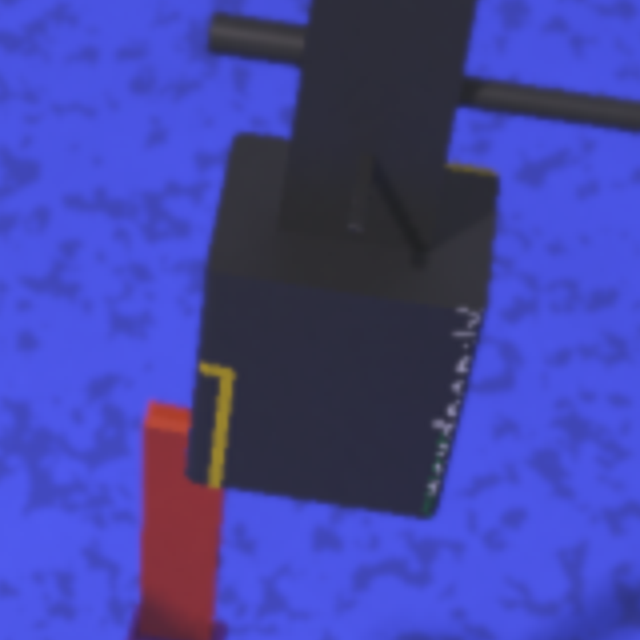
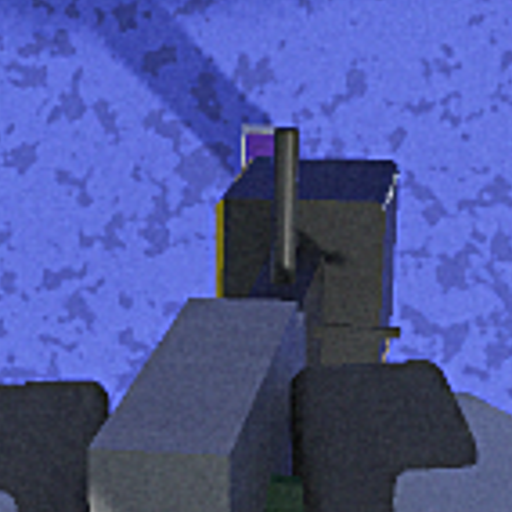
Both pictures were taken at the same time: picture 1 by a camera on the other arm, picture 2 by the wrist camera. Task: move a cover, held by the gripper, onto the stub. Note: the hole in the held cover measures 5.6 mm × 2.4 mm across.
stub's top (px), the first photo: (187, 416)
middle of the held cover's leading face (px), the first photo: (319, 433)
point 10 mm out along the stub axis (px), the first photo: (193, 316)
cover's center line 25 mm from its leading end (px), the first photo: (377, 93)
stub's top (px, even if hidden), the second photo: (306, 351)
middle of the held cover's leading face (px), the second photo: (319, 255)
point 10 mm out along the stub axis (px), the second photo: (315, 389)
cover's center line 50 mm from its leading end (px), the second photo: (228, 464)
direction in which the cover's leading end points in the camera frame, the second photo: [0.20, -0.42, 0.89]
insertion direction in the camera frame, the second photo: [0.03, -0.43, 0.90]
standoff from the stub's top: 1 mm
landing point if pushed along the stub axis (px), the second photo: (318, 251)
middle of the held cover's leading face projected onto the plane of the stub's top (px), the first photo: (318, 445)
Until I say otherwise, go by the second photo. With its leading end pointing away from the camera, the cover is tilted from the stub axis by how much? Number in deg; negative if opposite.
+3.6
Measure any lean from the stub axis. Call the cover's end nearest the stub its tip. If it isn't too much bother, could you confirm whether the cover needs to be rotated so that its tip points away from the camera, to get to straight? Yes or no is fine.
No
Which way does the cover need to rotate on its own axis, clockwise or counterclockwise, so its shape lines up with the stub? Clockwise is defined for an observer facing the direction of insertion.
clockwise
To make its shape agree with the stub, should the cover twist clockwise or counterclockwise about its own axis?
clockwise
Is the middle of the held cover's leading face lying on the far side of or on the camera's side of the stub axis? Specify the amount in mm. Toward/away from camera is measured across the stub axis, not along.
camera's side, 8 mm
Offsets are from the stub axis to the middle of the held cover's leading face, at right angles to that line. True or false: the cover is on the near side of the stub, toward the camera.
True
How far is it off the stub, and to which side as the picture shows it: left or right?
3 mm to the right
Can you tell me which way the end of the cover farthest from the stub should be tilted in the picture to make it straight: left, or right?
Right
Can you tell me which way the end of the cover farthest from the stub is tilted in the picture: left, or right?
Left
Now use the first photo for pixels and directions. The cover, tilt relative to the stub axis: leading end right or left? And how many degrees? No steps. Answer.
left, 1.2°
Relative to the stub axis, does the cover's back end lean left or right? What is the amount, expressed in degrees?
right, 1.2°
